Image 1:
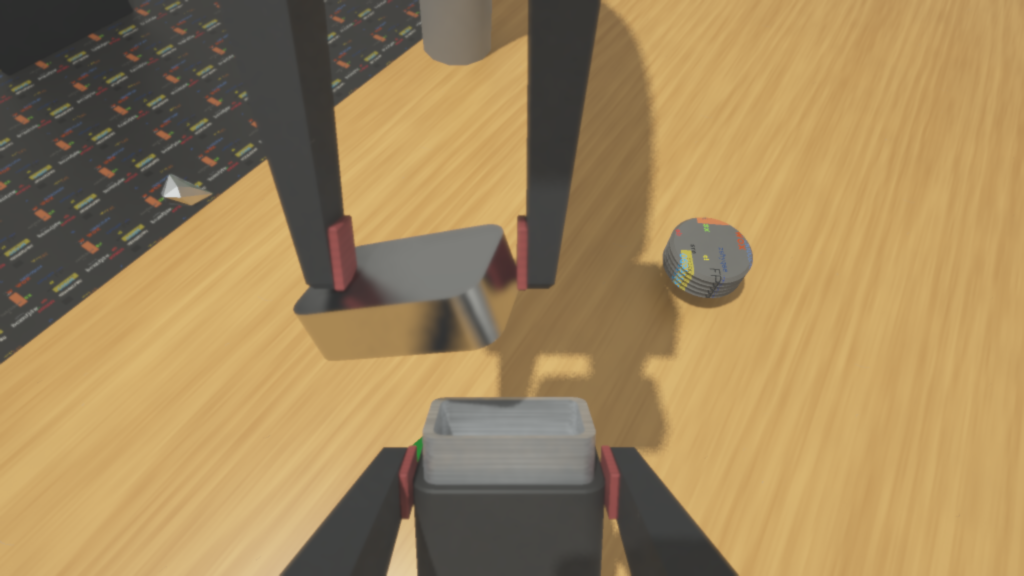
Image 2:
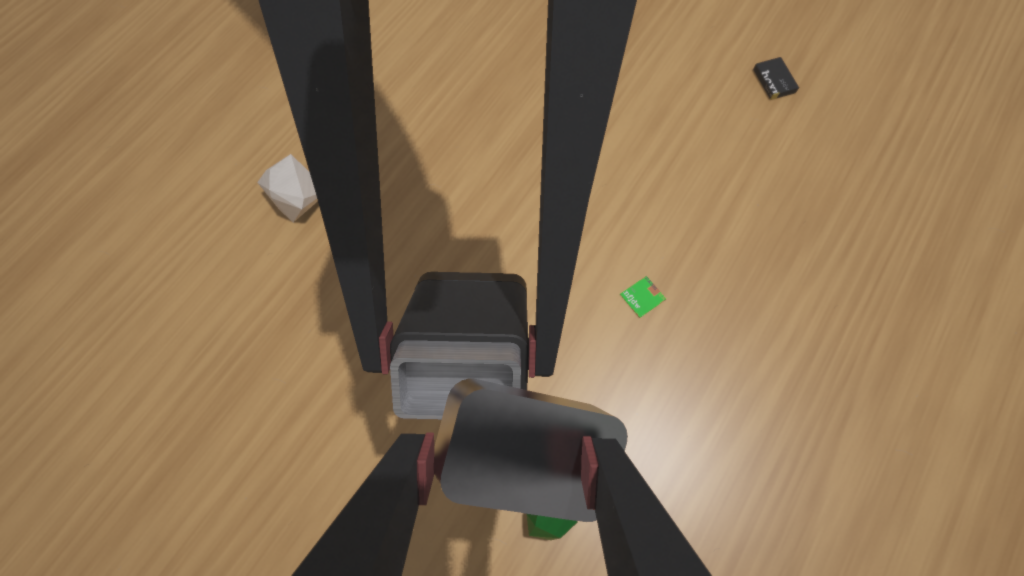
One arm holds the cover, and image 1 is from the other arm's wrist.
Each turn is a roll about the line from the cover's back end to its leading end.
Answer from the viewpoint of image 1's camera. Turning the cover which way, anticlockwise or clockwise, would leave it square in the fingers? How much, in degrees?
anticlockwise, 14°

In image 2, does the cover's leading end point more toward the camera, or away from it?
away
